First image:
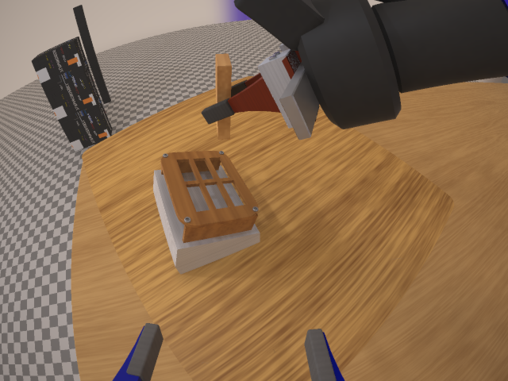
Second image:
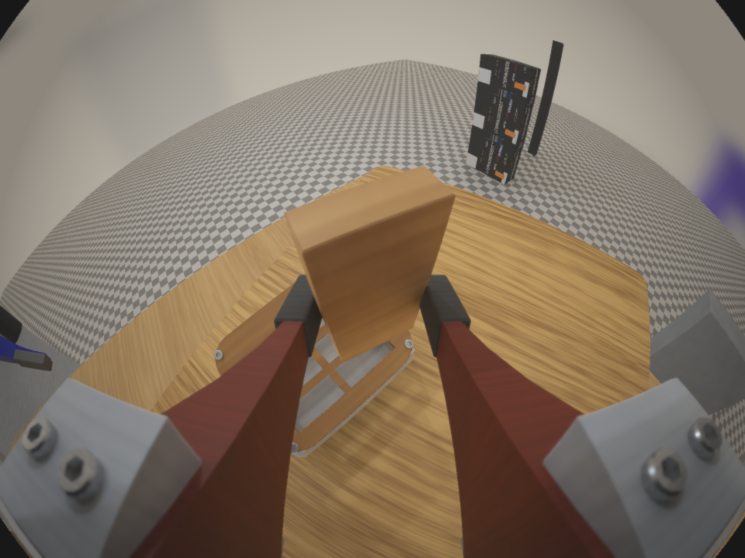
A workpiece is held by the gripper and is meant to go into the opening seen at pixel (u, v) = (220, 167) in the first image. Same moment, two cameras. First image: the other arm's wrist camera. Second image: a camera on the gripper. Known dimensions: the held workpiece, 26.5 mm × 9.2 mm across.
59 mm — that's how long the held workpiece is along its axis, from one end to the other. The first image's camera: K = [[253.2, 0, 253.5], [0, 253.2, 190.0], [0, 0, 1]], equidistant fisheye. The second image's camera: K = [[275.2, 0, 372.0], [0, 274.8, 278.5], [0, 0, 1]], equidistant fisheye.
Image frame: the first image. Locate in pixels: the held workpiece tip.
(222, 129)
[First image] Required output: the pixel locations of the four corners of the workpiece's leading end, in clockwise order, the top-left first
(216, 121), (227, 120), (230, 139), (218, 140)
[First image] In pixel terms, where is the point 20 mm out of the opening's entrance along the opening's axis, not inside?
(225, 148)
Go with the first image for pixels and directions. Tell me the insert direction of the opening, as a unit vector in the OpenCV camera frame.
[-0.29, 0.72, 0.63]
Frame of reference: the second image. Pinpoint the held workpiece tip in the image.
(372, 334)
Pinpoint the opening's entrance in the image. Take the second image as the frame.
(365, 358)
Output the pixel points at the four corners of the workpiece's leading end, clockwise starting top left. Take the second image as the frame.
(331, 339), (399, 306), (412, 328), (343, 363)
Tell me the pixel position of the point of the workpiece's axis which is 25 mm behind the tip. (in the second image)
(372, 300)
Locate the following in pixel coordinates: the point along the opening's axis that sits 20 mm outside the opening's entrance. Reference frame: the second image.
(374, 354)
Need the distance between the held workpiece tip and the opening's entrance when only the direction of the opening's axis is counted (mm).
38
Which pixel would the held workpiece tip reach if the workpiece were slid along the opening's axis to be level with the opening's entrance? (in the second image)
(357, 347)
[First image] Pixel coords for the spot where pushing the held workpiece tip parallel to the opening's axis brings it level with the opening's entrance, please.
(213, 167)
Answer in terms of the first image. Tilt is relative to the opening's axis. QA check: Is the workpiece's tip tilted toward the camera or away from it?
The tip is tilted 7.8° away from the camera.
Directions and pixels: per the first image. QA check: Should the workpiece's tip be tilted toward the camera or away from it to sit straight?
The tip should be tilted 7.8° toward the camera.
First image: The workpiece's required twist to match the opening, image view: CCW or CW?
CCW
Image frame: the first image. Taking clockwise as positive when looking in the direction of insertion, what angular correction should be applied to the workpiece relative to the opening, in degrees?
-16.3°
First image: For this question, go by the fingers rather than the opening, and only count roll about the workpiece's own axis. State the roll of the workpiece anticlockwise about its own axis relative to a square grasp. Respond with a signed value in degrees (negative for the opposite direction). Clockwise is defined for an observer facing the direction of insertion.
27.8
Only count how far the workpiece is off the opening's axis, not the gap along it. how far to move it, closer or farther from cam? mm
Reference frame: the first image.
farther, 3 mm
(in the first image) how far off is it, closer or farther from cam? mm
closer, 3 mm
